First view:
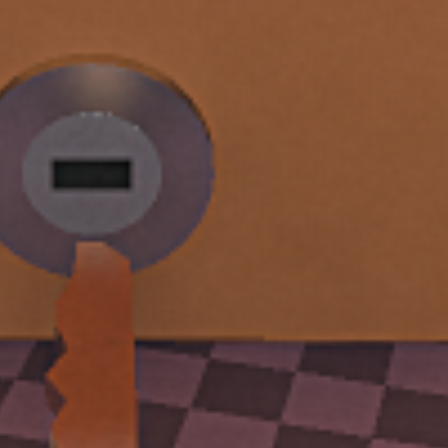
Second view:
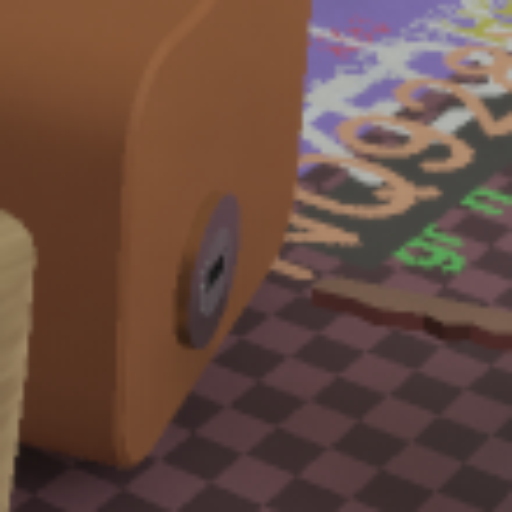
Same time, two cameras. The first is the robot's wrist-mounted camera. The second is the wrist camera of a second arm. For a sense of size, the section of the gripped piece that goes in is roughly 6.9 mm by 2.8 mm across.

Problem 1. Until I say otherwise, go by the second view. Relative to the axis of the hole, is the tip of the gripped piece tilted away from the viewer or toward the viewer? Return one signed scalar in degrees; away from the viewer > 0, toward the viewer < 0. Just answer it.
-1

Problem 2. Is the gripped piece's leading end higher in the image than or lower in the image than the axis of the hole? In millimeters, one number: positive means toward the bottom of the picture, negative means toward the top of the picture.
0.0

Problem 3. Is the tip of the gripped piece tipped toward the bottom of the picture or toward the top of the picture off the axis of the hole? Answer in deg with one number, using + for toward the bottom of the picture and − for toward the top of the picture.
0

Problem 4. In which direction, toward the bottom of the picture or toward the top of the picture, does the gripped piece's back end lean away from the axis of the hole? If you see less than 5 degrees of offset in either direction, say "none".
none
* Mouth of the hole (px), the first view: x=91, y=174
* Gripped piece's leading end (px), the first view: x=89, y=256
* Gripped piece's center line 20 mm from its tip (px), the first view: x=89, y=392
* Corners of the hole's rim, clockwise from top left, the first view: x=50, y=158, x=132, y=158, x=132, y=191, x=51, y=190
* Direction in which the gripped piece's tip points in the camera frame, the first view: [0.00, -0.50, 0.86]
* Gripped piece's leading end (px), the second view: x=313, y=293
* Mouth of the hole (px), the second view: x=215, y=272
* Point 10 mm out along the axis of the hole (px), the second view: x=282, y=286
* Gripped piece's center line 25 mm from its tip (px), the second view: x=486, y=329
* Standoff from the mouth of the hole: 14.5 mm
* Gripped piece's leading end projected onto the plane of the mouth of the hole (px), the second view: x=215, y=272
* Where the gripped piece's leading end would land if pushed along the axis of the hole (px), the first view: x=91, y=174
